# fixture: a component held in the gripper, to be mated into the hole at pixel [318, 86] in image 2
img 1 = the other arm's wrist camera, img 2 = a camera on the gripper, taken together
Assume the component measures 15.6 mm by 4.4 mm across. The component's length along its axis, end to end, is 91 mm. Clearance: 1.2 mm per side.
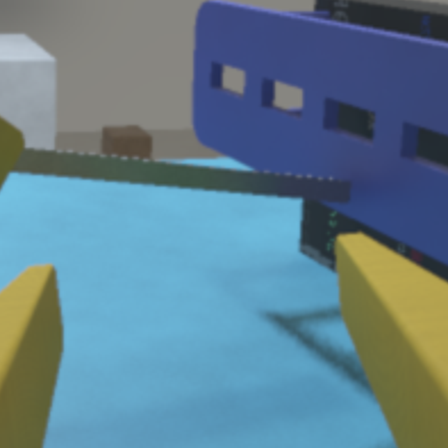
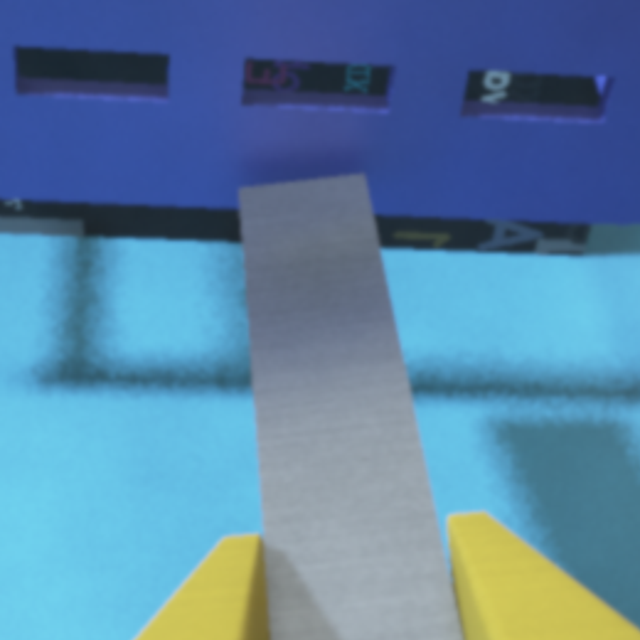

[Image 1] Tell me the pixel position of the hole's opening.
(347, 120)
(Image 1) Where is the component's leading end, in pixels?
(328, 189)
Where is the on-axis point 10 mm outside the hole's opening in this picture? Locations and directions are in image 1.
(304, 123)
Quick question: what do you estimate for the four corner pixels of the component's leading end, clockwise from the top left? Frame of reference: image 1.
(307, 176), (352, 181), (349, 203), (305, 197)
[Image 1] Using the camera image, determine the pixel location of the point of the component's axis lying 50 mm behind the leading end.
(98, 167)
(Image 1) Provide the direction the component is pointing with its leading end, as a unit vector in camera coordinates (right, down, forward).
[0.89, 0.10, 0.44]
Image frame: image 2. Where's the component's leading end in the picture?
(303, 195)
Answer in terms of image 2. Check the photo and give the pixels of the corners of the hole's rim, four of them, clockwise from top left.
(244, 57), (396, 65), (388, 113), (241, 105)
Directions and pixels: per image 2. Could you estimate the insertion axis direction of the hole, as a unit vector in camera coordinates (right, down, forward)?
[-0.06, -0.70, 0.72]
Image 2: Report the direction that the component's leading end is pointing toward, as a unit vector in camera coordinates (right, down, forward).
[-0.08, -0.57, 0.82]
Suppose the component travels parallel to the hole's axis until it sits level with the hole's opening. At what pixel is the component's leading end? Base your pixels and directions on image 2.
(301, 180)
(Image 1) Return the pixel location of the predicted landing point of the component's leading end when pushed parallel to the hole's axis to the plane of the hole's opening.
(341, 188)
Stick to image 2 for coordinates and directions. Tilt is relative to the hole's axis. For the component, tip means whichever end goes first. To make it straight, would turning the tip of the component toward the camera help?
Yes
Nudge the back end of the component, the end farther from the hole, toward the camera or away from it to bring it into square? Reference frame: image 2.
Away from it
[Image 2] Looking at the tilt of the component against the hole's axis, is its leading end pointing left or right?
left
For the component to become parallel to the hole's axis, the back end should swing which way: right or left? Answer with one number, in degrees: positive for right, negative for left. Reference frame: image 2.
-2
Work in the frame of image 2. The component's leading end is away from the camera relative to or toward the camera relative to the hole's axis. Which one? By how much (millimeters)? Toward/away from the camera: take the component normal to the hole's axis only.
away, 13.8 mm
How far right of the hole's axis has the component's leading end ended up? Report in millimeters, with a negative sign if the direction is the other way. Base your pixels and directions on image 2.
-3.0
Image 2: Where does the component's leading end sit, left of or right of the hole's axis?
left
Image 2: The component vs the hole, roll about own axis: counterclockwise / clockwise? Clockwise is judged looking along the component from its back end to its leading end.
counterclockwise
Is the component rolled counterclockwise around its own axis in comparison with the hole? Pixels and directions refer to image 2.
yes
